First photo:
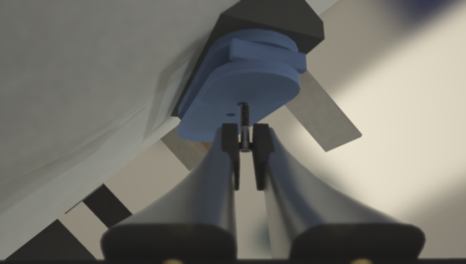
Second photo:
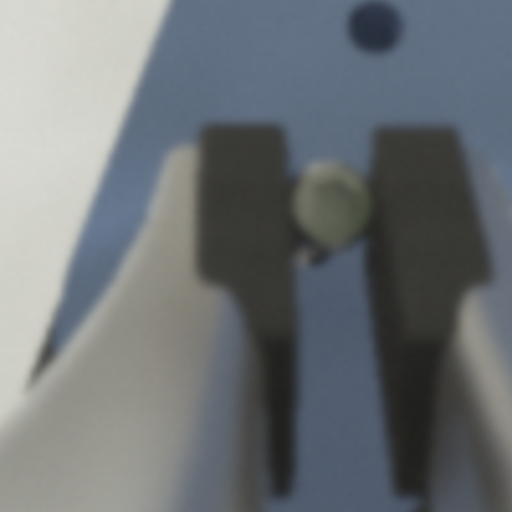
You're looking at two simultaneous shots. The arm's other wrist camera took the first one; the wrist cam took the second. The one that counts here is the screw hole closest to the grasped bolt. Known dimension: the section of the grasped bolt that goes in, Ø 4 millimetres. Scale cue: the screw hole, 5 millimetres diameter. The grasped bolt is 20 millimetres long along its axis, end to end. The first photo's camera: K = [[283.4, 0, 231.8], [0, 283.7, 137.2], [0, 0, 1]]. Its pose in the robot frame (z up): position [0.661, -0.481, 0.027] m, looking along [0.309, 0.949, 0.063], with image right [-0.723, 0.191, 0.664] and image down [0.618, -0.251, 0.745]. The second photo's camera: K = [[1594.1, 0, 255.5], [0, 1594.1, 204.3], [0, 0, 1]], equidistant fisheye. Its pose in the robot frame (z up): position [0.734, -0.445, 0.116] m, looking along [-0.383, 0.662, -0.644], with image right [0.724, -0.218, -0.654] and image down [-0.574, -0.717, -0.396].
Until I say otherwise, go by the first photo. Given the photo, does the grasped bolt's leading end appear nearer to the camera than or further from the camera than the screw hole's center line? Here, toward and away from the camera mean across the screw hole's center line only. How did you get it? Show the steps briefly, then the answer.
The first photo: tip at (245,105), screw hole at (242,104)
The second photo: tip at (312,243), screw hole at (318,190)
Let g be the gap along the axis, d the offset away from the first photo's camera, and s the offset to the right in the first photo
s ≈ 1.0 mm
In the first photo it looks 0.6 mm out along the axis: 0.93 g + 0.36 d = 0.6
In the second photo it looks -4.3 mm out along the axis: 0.25 g + 0.92 d - 0.28 s = -4.3
Solving: g = 2.6 mm, d = -5.1 mm
So: Nearer
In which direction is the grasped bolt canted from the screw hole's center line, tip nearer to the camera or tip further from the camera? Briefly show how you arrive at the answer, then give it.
If it were straight, the grasped bolt would be seen about 69° from end-on
It's seen about 65° from end-on
Its rear end leans 69 - 65 = 4° nearer to the camera, so its tip points further from the camera
So: Further
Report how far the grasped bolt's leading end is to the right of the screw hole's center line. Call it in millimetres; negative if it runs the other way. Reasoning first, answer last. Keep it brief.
Tip at (245,105), screw hole at (242,104)
Gap along the axis ≈ 2.6 mm
Pushed straight in, it lands at (245,99)
Its miss has a component of 2.4 px to the right
Scale that way ≈ 2.3 px/mm
Offset = 2.4 / 2.3 = 1.0 mm
So: 1.0
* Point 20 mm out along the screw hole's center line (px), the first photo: (243,148)
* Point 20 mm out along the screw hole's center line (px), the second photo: (334,122)
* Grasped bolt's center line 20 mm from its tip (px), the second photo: (332,204)
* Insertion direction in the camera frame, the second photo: [-0.02, 0.24, 0.97]
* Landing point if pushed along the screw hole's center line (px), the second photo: (310,249)
